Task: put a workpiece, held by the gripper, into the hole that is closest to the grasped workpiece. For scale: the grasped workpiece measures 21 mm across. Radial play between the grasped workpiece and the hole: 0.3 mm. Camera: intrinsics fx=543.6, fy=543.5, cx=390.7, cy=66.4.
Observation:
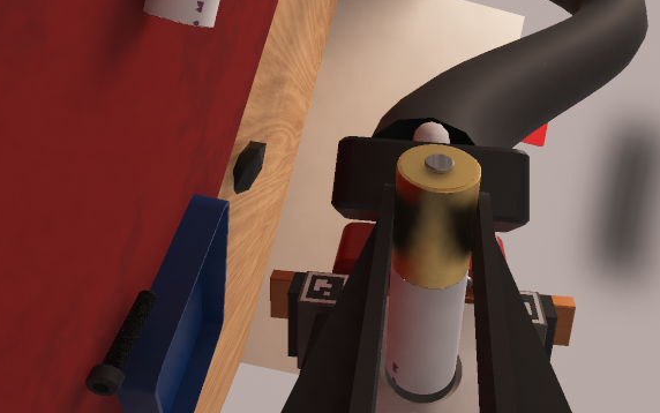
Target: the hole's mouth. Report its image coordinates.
[420, 364]
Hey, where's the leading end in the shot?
[420, 362]
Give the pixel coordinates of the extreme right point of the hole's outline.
[456, 370]
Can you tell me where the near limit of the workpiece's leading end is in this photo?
[417, 395]
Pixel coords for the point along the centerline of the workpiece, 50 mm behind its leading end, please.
[432, 229]
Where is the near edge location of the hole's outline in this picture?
[417, 398]
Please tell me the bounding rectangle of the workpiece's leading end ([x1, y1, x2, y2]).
[385, 332, 455, 395]
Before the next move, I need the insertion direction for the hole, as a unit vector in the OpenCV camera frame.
[-0.04, 0.92, 0.40]
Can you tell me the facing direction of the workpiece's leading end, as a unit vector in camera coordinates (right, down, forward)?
[-0.04, 0.92, 0.40]
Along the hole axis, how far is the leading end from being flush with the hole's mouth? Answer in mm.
1 mm
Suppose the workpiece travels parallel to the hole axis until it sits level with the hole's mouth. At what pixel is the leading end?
[420, 365]
